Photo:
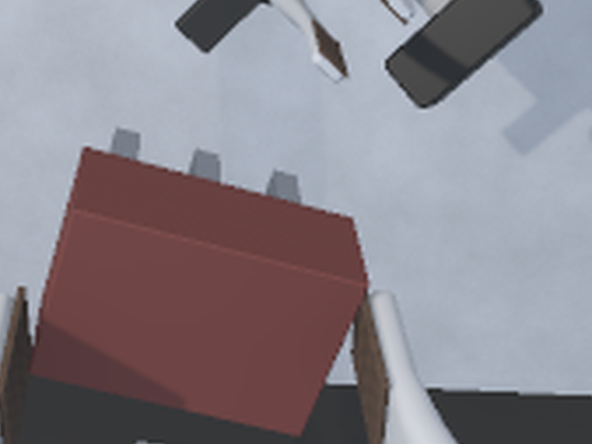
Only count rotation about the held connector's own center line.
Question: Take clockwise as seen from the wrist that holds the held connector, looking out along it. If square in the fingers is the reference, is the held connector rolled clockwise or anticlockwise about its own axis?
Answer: clockwise
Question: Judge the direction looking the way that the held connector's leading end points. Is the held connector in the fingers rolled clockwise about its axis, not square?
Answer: yes
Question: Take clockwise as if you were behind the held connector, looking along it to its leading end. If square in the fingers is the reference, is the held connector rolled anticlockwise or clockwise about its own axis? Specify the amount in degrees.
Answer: clockwise, 17°
